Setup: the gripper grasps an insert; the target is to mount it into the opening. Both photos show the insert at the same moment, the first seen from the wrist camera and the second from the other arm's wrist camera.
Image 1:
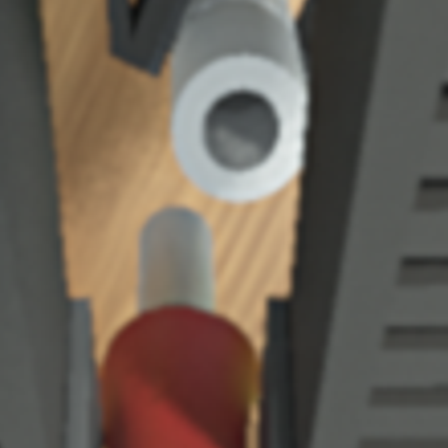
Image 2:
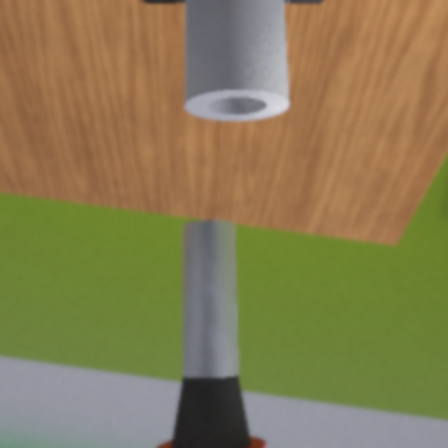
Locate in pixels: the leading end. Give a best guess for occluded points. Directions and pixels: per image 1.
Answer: (175, 240)
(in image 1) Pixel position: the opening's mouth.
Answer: (241, 131)
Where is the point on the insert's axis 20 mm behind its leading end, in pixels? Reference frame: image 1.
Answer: (176, 349)
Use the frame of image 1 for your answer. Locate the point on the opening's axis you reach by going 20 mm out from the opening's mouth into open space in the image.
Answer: (249, 221)
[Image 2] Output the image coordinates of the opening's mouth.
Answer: (237, 106)
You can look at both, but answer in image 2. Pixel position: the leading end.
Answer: (209, 223)
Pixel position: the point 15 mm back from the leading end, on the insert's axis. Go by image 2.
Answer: (210, 343)
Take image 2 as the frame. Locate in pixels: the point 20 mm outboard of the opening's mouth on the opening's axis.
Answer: (240, 263)
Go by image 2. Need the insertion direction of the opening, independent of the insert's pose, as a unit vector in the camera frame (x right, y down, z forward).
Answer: [-0.02, -0.94, 0.33]
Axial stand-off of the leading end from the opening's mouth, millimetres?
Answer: 14.3 mm
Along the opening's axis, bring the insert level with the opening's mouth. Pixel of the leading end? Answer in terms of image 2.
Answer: (208, 120)
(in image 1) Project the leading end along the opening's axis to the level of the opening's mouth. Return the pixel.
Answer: (175, 176)
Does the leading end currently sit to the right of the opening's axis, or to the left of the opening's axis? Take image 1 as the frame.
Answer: left
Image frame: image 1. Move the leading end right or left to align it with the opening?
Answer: right
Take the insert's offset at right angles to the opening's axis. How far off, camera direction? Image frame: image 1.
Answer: 3.9 mm too far from the camera.
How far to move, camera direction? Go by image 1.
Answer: 3.9 mm toward the camera.
